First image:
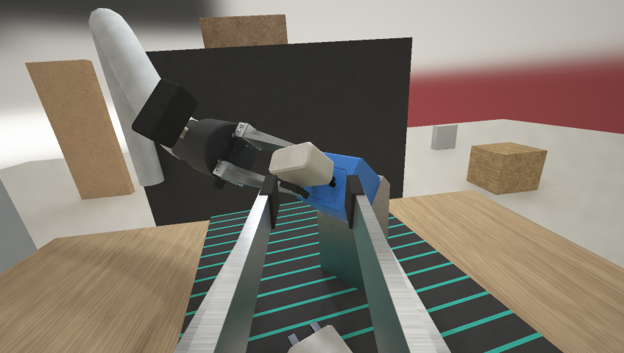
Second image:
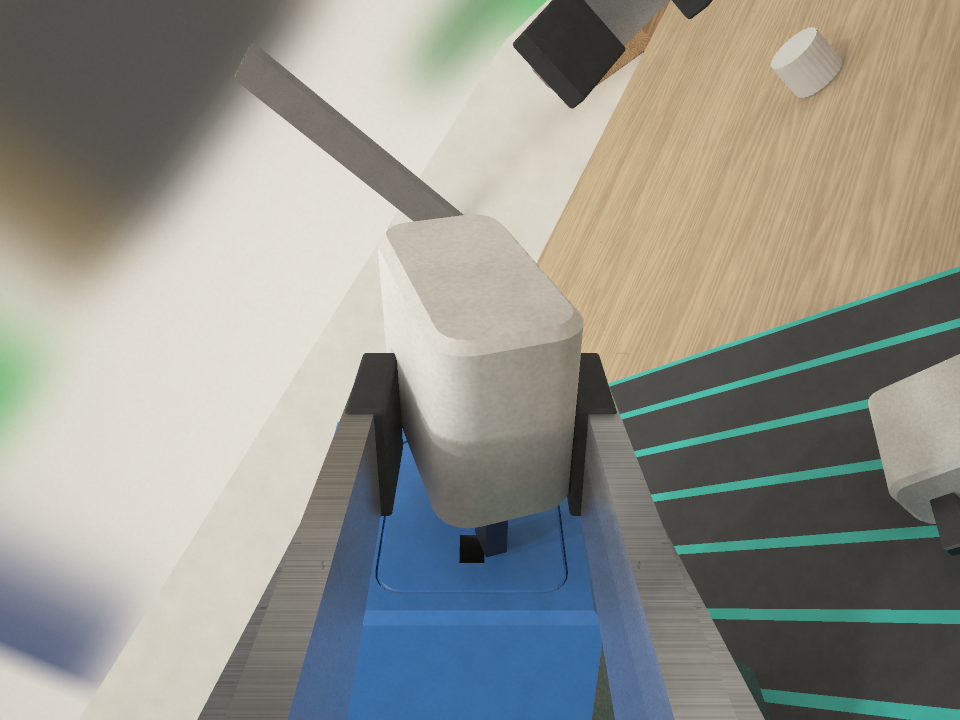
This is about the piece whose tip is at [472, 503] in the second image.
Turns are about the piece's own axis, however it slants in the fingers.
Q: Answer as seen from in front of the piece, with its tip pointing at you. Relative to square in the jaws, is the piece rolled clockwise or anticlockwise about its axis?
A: clockwise

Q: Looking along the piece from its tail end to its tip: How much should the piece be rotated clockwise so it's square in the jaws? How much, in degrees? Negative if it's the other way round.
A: 18
